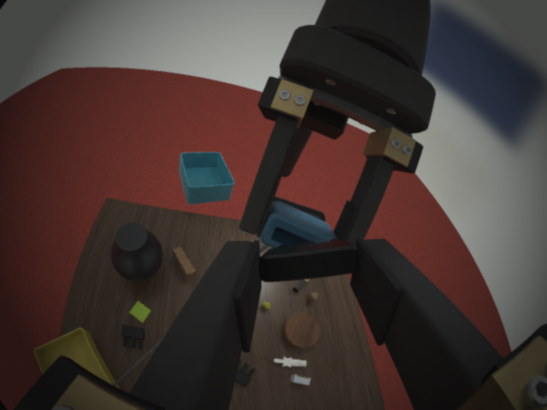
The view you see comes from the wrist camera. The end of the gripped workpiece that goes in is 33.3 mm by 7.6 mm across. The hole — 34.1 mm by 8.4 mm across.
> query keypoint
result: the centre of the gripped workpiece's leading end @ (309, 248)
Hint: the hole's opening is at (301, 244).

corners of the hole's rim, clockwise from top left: (276, 226), (331, 249), (323, 261), (270, 239)
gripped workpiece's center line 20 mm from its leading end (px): (308, 257)
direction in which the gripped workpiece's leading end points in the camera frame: [0.16, 0.03, 0.99]
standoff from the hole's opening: 7.3 mm
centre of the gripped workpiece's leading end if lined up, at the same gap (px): (302, 250)
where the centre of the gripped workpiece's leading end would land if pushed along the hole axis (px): (307, 243)

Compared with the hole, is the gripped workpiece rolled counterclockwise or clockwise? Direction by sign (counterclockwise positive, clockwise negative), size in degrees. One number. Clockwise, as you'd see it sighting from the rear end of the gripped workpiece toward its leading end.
33

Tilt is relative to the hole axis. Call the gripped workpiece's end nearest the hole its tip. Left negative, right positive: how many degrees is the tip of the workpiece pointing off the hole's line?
3°

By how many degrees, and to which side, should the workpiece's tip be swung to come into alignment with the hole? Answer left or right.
3 degrees, left

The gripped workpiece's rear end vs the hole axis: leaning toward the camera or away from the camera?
toward

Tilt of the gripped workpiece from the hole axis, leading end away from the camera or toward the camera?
away

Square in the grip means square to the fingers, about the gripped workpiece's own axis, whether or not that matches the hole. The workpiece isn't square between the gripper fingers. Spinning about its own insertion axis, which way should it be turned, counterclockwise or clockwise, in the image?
clockwise

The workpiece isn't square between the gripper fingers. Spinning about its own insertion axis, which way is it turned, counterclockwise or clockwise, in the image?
counterclockwise
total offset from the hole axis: 3.8 mm
